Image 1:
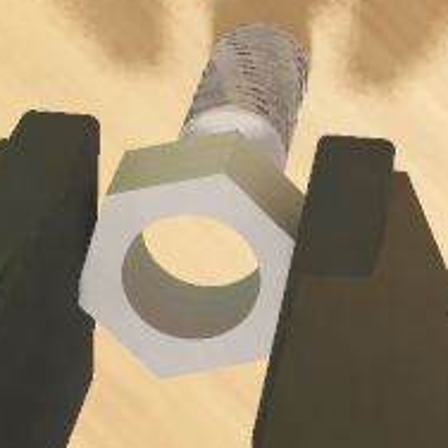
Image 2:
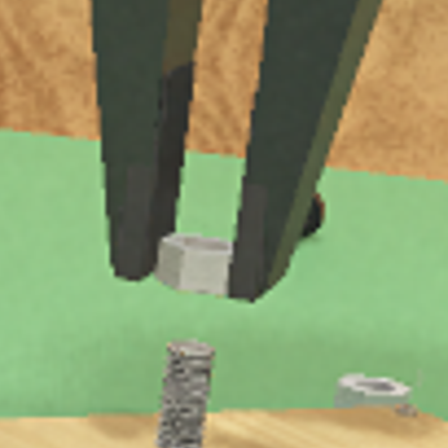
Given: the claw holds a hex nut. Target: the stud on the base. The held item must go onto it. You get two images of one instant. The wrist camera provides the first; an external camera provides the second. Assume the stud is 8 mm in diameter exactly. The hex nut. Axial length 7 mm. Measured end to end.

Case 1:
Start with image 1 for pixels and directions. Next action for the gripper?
It's lined up and straight, so push it straight on.

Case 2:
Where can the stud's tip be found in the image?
(229, 159)

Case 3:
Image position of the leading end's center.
(207, 227)

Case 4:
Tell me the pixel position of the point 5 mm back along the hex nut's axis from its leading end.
(195, 264)

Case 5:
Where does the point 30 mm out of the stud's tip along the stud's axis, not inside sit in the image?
(151, 391)

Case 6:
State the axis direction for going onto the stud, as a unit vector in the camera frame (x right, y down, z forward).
[0.00, -0.30, 0.95]

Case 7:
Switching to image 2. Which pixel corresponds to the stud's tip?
(191, 345)

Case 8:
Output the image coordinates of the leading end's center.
(199, 285)

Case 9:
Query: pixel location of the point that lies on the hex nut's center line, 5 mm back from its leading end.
(203, 255)

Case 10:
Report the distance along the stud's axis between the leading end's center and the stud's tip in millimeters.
10 mm

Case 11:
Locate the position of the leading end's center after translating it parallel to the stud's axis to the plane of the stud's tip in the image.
(191, 345)

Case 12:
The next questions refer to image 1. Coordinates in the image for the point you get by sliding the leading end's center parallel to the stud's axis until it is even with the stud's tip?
(229, 162)

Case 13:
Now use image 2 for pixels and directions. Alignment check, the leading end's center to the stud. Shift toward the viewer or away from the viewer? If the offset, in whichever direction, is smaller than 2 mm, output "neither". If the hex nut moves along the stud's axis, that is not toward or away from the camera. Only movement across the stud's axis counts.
neither

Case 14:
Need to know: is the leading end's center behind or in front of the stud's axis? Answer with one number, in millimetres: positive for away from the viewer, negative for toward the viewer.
0
